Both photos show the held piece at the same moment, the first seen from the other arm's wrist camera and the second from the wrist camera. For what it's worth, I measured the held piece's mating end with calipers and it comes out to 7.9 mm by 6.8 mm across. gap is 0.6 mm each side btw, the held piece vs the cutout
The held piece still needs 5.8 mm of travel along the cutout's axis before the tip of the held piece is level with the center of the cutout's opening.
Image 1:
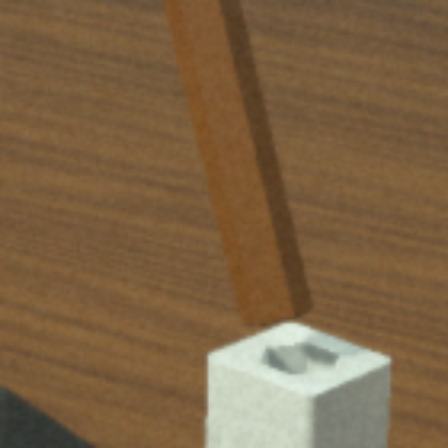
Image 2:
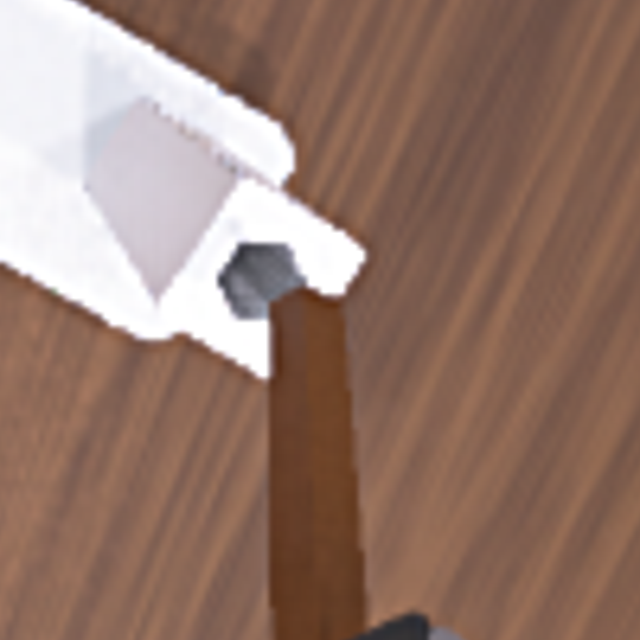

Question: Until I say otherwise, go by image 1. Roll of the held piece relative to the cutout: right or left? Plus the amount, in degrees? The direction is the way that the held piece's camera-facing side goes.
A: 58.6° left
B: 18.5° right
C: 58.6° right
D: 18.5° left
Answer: D
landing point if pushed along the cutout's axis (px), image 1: (276, 367)
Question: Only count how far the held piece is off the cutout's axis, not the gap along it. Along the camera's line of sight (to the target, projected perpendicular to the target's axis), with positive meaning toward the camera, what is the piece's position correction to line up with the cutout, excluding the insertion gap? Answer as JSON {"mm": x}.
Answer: {"mm": -2.6}
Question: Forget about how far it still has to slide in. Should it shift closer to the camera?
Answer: No
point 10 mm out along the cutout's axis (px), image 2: (286, 308)
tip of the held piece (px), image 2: (306, 317)
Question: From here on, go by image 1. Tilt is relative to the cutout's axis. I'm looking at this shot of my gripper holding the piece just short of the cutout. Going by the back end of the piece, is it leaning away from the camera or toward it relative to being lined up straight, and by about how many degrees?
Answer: Away from the camera, 14.1°
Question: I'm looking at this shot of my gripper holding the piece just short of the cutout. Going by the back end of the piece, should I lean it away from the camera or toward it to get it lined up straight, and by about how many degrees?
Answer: Toward the camera, 14.1°
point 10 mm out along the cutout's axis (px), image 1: (303, 273)
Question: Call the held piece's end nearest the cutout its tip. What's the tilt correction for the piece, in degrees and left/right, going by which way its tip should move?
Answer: 15.1° left
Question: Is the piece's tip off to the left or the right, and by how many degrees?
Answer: The right, 15.1°
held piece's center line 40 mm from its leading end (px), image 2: (320, 613)
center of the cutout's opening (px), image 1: (300, 358)
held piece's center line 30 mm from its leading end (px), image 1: (212, 45)
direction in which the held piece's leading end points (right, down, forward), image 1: [0.21, 0.96, 0.17]
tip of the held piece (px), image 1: (278, 318)
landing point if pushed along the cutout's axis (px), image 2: (291, 302)
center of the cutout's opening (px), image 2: (261, 281)
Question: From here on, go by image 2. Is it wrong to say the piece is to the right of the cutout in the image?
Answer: No
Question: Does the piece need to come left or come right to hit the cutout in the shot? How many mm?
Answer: Left, 2.9 mm
